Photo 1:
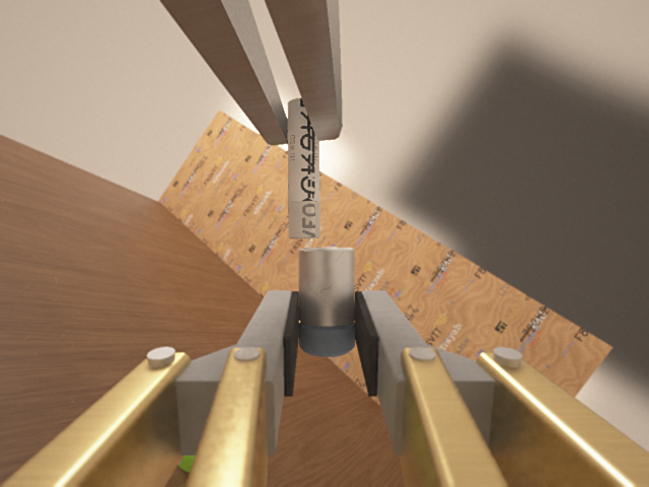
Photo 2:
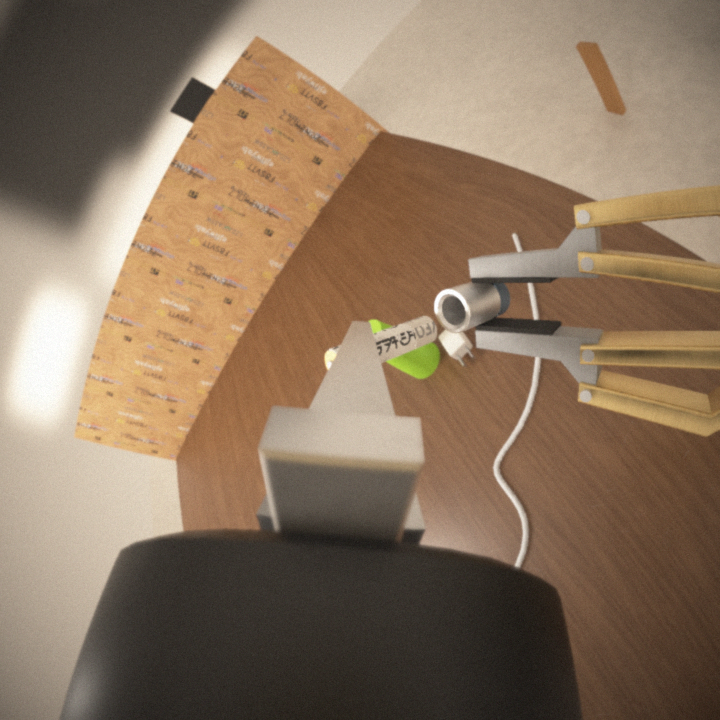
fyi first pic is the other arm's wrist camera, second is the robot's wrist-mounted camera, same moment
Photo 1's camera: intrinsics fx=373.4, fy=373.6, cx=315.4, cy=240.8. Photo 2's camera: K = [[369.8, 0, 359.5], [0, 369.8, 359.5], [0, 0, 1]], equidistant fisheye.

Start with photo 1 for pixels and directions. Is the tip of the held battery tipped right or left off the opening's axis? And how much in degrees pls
0°
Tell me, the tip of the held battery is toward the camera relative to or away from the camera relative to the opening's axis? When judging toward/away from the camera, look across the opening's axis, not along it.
Away
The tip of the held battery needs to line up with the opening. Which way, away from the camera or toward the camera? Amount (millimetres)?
Toward, 10 mm
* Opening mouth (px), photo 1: [326, 248]
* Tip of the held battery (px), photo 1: [304, 238]
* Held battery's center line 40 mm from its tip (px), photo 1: [303, 115]
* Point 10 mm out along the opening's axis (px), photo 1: [326, 214]
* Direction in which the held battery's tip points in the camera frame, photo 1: [0.01, 1.00, 0.03]
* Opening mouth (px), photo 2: [451, 311]
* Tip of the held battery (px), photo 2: [427, 329]
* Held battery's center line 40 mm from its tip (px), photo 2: [343, 361]
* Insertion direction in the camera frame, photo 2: [0.78, -0.31, 0.54]
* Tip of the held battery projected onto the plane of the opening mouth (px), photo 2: [432, 327]
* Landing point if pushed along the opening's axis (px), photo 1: [304, 247]
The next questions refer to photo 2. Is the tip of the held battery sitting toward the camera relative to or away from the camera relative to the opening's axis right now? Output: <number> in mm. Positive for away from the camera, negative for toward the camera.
12
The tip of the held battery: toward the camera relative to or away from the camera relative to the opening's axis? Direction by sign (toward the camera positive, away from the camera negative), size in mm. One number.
-12
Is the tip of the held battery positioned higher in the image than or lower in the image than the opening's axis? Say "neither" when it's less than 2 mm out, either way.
Lower
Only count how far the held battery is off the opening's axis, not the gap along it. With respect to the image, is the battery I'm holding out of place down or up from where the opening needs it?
down
